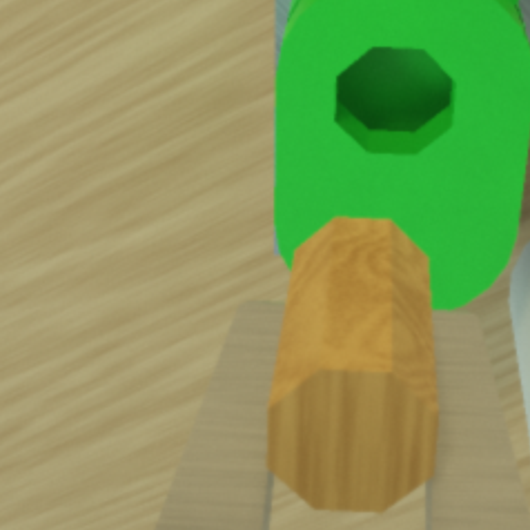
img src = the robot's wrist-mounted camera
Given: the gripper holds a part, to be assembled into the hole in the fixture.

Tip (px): [360, 277]
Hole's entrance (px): [394, 102]
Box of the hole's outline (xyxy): [334, 46, 455, 154]
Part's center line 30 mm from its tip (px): [352, 428]
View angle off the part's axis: 29°
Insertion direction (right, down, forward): [0.01, -0.46, 0.89]
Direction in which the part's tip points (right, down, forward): [0.01, -0.35, 0.94]
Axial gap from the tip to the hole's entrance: 43.2 mm
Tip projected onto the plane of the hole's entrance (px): [367, 116]
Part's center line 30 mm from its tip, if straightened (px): [351, 456]
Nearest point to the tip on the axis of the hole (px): [394, 261]

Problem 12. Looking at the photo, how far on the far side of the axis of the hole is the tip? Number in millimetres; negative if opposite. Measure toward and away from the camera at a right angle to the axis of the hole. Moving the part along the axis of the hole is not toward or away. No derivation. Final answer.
2.6

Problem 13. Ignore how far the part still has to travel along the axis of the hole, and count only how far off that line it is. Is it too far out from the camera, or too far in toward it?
Too far out from the camera, 2.6 mm.

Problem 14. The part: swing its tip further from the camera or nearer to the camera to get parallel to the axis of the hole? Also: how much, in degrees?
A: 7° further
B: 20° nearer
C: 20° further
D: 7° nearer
D
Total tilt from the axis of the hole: 7°
